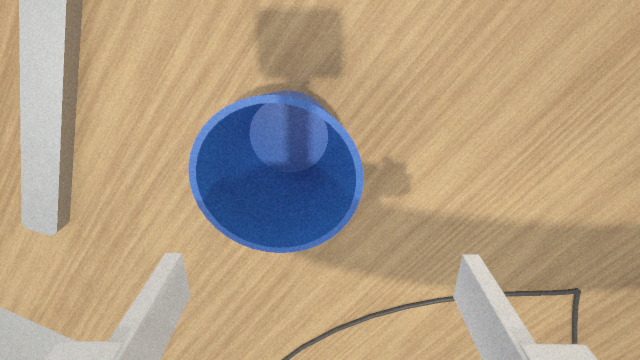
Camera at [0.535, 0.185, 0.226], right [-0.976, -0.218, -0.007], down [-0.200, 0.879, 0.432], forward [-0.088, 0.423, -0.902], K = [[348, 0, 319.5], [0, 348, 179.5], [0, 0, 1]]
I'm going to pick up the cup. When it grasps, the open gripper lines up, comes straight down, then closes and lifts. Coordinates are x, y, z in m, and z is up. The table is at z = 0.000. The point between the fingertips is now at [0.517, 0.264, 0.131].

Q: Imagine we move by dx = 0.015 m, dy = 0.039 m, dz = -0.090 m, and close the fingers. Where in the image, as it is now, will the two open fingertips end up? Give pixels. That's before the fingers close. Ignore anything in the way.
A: [209, 219] and [358, 220]

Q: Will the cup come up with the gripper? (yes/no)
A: no
